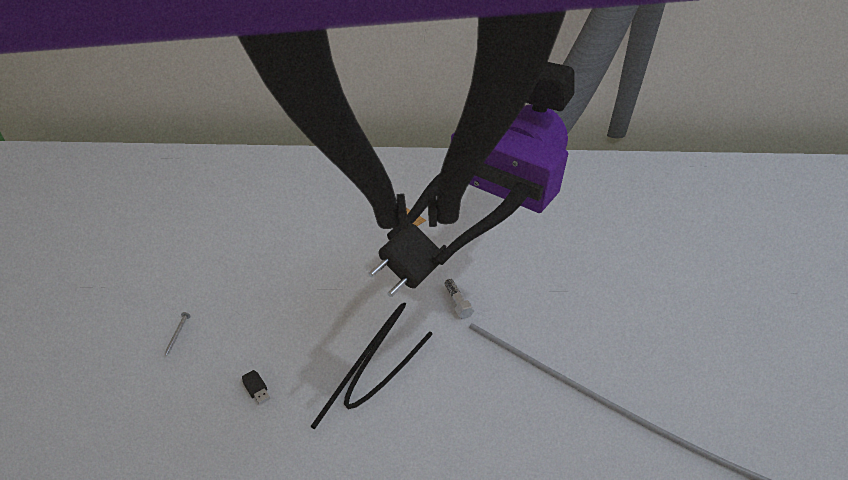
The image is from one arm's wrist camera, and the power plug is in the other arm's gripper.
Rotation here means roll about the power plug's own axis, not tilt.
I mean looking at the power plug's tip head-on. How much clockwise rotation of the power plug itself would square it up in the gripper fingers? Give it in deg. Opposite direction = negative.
-29
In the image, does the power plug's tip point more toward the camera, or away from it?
toward
